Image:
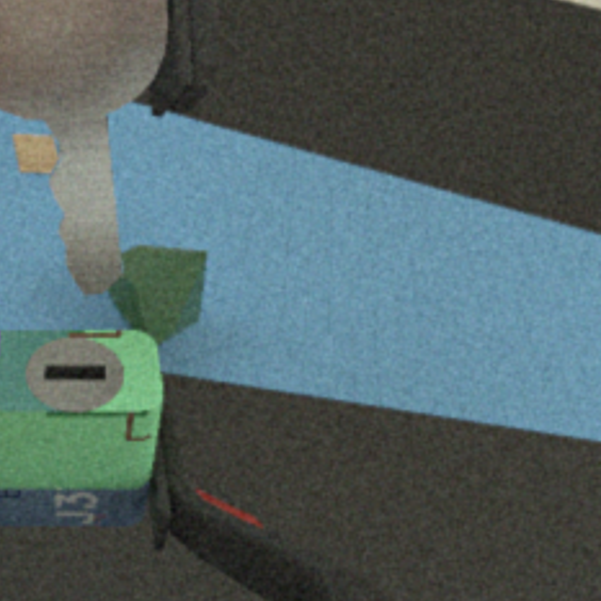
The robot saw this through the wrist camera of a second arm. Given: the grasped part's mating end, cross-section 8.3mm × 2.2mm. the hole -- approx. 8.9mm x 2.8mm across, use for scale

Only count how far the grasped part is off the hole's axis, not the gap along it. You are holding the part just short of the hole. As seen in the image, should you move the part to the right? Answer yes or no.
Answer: No

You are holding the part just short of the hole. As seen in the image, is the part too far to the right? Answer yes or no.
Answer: Yes

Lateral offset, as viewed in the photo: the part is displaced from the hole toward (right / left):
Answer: Right

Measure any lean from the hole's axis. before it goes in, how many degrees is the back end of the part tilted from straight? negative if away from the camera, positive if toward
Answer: -6°

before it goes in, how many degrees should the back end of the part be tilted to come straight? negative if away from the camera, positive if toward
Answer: +6°

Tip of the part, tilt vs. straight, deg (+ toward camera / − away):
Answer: 6°

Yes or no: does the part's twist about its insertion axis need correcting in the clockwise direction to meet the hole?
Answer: No

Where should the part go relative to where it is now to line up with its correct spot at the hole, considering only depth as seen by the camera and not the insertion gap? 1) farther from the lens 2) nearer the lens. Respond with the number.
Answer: 2

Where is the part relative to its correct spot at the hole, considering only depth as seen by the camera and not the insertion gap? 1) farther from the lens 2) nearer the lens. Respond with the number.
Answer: 1

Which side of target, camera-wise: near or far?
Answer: Far.

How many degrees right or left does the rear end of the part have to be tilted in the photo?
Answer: 8° right.

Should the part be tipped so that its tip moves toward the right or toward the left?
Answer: Its tip should move toward the left.

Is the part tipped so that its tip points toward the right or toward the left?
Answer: Its tip points toward the right.

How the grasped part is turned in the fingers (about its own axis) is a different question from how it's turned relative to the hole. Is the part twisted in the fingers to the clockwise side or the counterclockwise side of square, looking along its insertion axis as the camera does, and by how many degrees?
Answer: the clockwise side, 14 degrees

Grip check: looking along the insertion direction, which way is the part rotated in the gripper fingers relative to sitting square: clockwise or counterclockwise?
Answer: Clockwise
